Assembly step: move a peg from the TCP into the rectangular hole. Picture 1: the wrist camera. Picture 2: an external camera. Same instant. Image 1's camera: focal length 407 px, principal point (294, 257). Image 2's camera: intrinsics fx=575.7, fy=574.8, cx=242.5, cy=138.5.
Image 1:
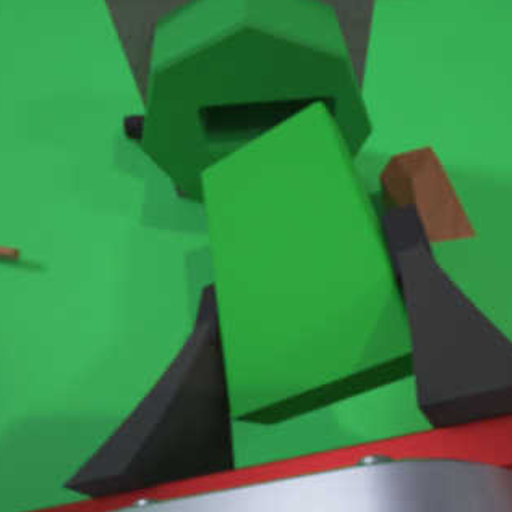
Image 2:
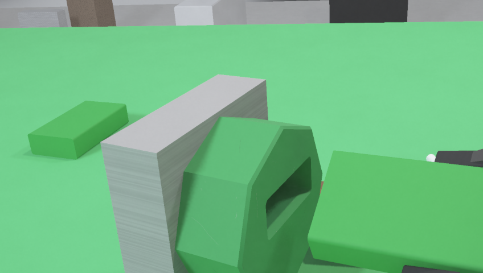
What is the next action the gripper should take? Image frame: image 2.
Tilt the peg's tail end 3° toward the bottom of the picture and 5° to the near side, pivoting on its leading end. Roll it 28° clockwise, as seen from its tail end. Then guide it straight in.
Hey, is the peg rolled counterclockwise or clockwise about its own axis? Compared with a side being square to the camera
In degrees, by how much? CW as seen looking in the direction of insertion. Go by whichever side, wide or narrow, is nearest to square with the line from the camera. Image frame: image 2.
clockwise, 30°
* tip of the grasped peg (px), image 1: (271, 156)
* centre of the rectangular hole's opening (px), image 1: (268, 125)
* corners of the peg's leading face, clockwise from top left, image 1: (198, 174), (321, 99), (344, 139), (232, 202)
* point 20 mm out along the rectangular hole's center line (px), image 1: (274, 169)
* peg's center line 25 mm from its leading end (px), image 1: (289, 220)
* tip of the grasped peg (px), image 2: (324, 203)
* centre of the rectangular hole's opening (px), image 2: (290, 196)
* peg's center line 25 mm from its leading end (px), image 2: (388, 213)
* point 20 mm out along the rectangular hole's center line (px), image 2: (337, 206)
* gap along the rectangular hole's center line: 14.6 mm
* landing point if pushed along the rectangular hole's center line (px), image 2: (290, 195)
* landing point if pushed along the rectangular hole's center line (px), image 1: (268, 124)
